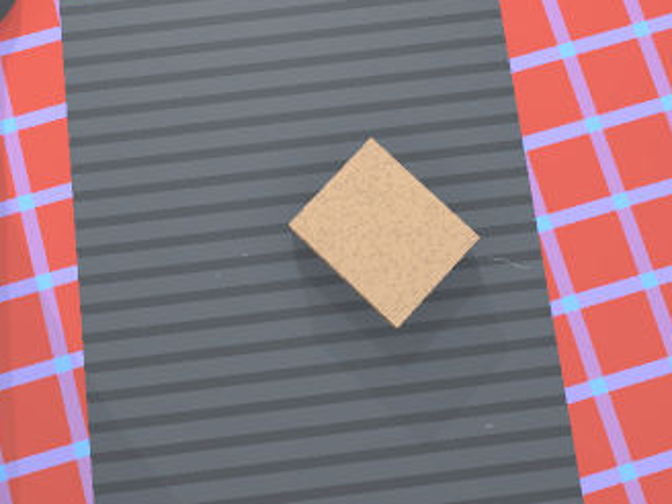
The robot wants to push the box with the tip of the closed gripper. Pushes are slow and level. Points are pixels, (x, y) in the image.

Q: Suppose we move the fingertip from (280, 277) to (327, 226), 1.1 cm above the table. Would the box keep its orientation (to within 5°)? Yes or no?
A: No
